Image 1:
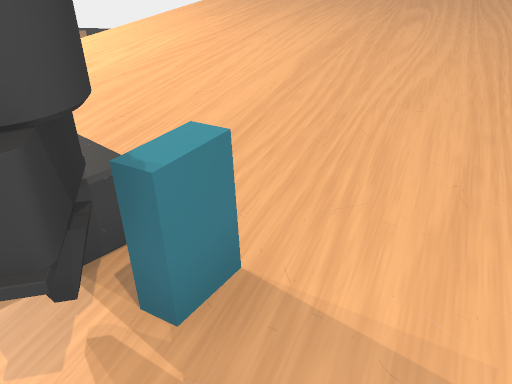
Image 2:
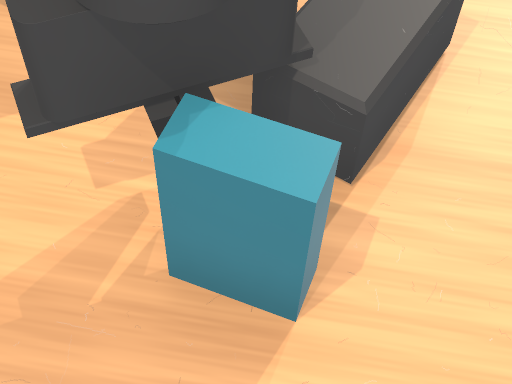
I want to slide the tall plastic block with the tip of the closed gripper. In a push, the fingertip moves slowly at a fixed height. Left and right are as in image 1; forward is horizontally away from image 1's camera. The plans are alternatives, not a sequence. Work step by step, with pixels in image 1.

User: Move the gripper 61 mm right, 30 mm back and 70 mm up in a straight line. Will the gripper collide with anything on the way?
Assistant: Path of the gripper's tip: (67, 295) to (157, 196)
Height above the table: 13 mm to 84 mm
After 27 mm, a finger hits the tall plastic block at (113, 175).
Answer: Yes

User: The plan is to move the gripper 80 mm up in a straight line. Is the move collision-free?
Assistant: Path of the gripper's tip: (67, 295) to (24, 149)
Height above the table: 13 mm to 93 mm
Nothing is in the way.
Answer: Yes.
